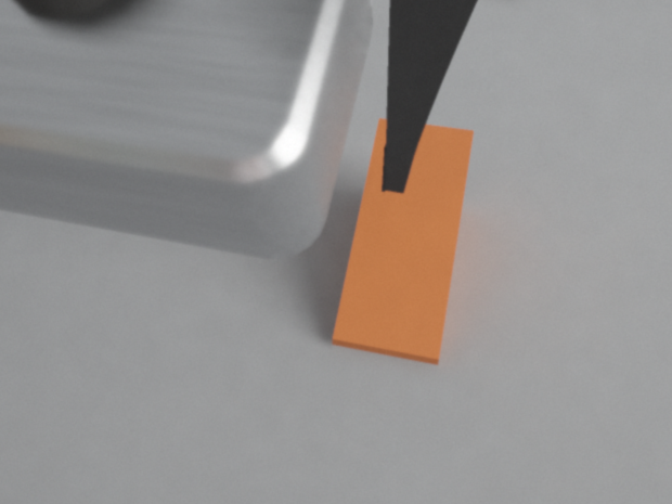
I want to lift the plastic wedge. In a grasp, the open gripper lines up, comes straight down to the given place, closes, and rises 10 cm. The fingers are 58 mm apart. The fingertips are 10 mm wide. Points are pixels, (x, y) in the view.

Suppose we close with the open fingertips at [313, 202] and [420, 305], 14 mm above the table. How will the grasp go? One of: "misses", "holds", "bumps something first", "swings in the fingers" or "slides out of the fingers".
slides out of the fingers
